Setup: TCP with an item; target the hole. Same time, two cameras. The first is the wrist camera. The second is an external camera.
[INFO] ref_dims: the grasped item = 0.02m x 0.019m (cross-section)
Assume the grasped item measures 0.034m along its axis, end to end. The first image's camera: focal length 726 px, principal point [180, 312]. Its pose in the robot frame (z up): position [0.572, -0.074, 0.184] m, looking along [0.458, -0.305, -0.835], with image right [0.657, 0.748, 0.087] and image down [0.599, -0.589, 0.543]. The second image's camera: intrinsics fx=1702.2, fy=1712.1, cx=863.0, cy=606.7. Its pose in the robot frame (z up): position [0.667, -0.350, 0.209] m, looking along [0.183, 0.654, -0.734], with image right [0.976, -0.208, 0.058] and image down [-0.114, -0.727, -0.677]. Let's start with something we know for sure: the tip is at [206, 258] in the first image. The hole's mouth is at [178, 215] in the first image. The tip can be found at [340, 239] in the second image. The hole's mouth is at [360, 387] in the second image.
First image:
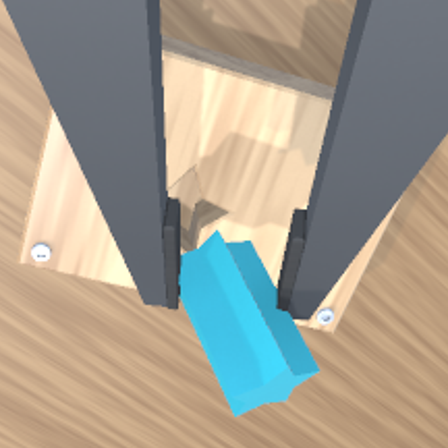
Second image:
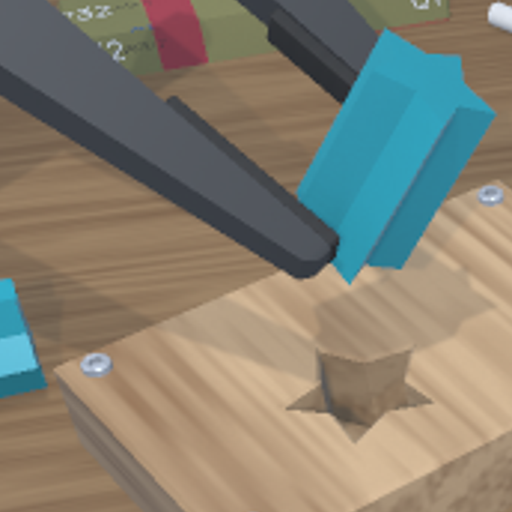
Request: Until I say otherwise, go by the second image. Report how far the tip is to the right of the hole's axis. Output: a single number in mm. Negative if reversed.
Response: 1.4
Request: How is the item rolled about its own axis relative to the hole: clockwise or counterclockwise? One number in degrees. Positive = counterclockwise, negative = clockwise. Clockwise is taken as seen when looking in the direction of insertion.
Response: 13
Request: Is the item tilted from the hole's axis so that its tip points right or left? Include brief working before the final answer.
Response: Tip at [340, 239]
30 mm back along its center line: [421, 97]
If it were straight, that would be at [305, 67]
The difference has a component of 108.1 px right
At about 6.92 px/mm, that's 108.1 / 6.92 = 15.6 mm
Its rear end leans asin(15.6 / 30) = 31° that way, so its tip points left
=> left
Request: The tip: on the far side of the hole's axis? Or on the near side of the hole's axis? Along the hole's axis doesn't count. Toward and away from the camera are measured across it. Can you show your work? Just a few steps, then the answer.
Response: The second image: tip at [340, 239], hole at [360, 387]
The first image: tip at [206, 258], hole at [178, 215]
Let g be the gap along the axis, d the offset away from the second image's camera, and s the offset to the right in the second image
s ≈ 1.4 mm
In the second image it looks 23.5 mm out along the axis: 0.77 g + 0.63 d = 23.5
In the first image it looks 10.3 mm out along the axis: 0.44 g - 0.55 d + 0.71 s = 10.3
Solving: g = 26.8 mm, d = 4.5 mm
=> far side
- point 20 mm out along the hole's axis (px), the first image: [185, 253]
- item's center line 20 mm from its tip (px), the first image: [244, 333]
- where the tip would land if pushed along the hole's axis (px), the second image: [366, 370]
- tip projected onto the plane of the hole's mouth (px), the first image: [194, 207]
